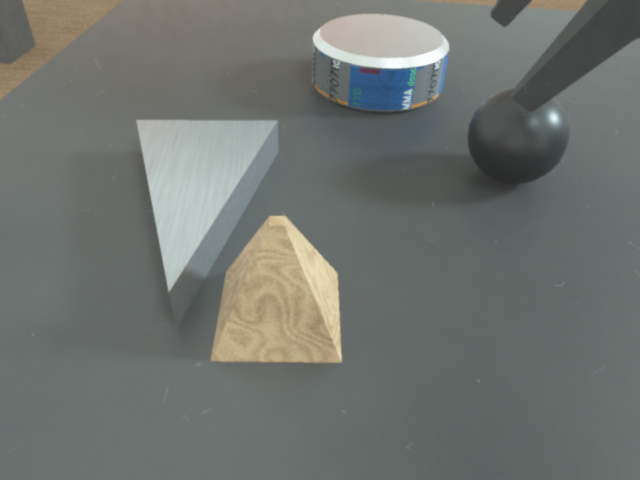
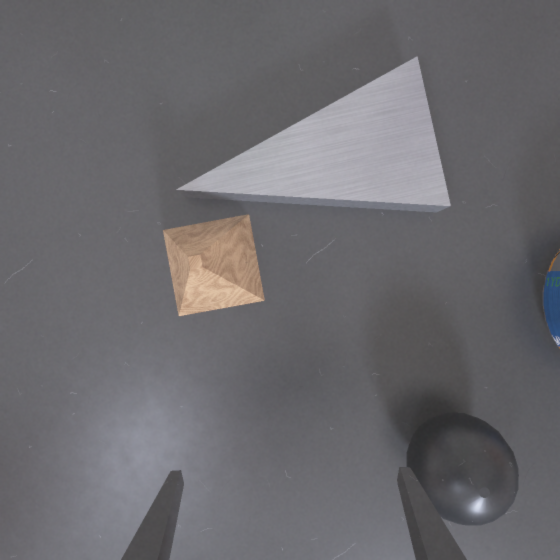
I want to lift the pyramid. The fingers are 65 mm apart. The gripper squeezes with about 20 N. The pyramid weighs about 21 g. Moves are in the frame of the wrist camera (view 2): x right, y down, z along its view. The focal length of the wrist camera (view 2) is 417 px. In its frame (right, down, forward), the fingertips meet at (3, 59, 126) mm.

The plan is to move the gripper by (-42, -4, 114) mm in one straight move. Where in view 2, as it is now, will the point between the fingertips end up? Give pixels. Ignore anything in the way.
(212, 374)

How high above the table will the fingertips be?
-22 mm

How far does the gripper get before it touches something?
About 97 mm

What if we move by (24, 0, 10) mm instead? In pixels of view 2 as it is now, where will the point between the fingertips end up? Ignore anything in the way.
(363, 460)

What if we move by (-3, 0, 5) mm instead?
(278, 467)

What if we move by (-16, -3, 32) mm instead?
(245, 427)

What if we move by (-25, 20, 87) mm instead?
(237, 433)

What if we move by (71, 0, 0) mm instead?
(526, 474)

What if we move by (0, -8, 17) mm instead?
(288, 429)

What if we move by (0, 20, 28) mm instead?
(288, 493)
